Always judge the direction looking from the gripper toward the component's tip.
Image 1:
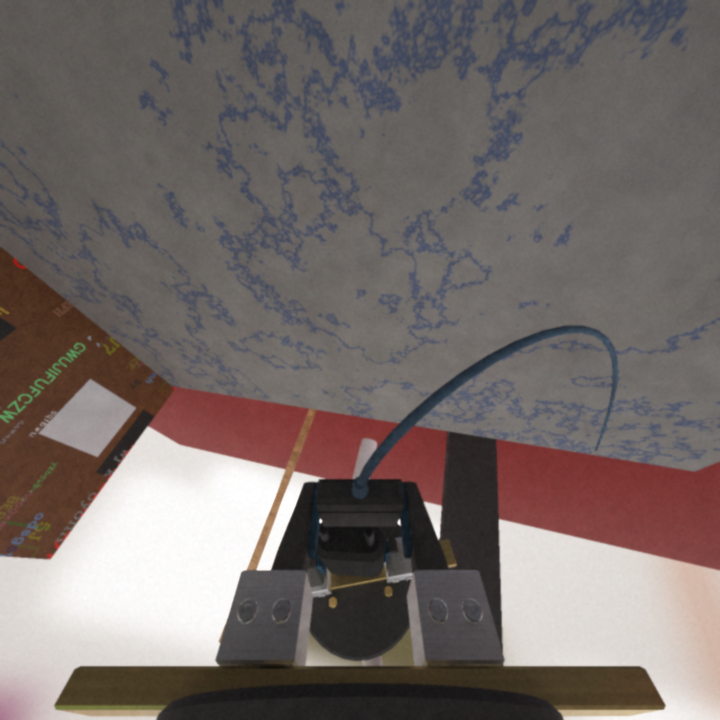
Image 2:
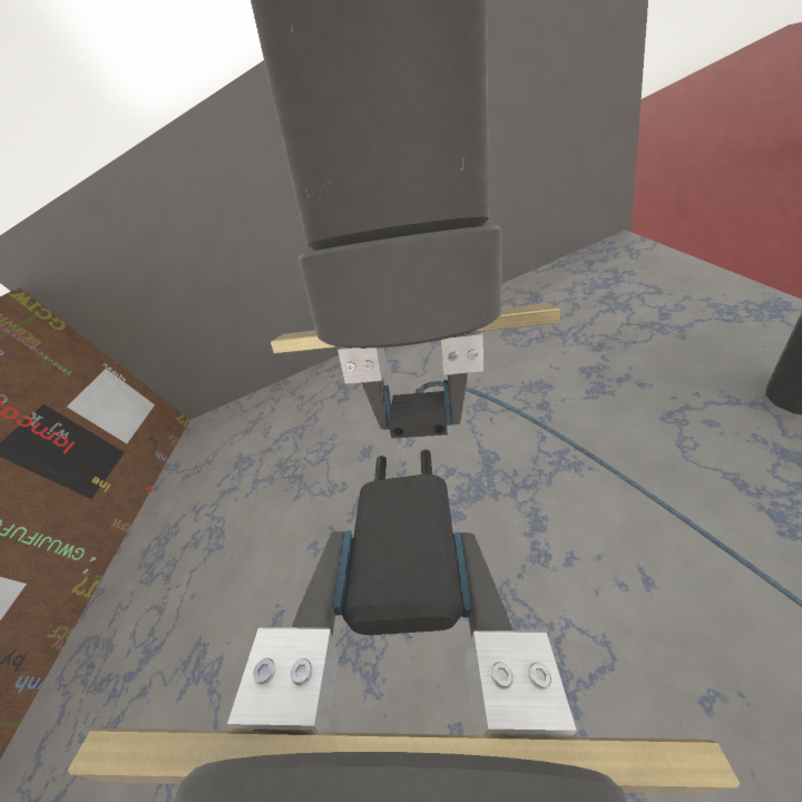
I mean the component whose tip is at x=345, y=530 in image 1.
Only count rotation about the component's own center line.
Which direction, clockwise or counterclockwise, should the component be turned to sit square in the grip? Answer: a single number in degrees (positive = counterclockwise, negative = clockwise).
-12
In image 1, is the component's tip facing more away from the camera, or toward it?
Toward
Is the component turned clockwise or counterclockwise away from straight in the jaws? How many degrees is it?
Counterclockwise, 12 degrees
